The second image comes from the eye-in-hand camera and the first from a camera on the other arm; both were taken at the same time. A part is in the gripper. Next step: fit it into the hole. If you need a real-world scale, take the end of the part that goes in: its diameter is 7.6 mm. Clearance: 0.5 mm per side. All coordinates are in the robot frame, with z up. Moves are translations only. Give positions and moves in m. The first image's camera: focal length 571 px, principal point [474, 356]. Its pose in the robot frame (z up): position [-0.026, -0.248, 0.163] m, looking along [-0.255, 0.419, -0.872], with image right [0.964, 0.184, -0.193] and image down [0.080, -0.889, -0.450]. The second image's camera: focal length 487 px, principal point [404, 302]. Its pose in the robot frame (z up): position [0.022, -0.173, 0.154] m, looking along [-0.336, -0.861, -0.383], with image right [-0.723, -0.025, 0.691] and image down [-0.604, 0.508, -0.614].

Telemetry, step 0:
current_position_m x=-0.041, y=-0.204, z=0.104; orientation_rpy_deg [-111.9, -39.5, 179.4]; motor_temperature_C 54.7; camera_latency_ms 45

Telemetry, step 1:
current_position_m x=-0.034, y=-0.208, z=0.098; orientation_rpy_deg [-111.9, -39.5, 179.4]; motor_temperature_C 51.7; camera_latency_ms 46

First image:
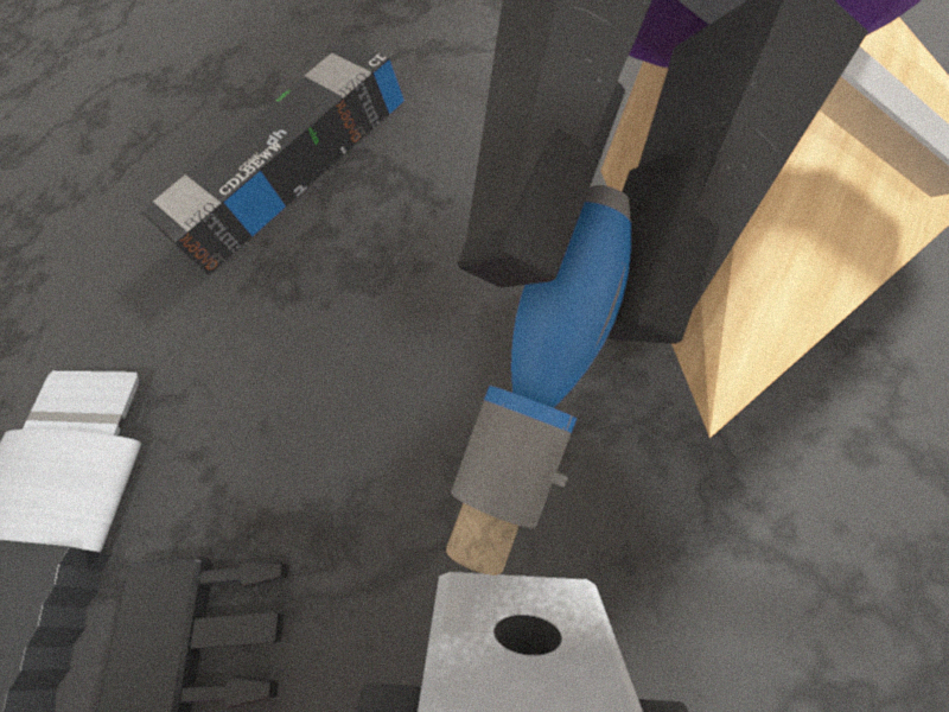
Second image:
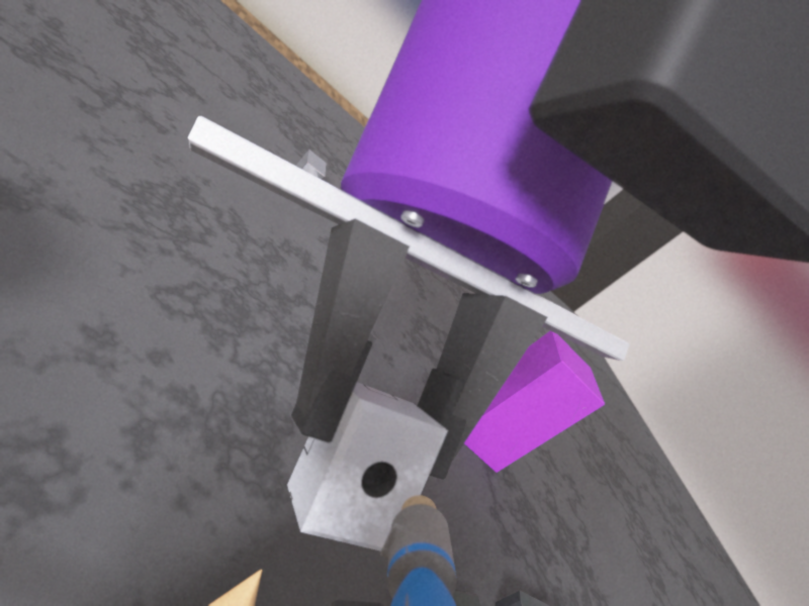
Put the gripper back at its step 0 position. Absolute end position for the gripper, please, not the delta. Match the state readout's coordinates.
x=-0.041, y=-0.204, z=0.104
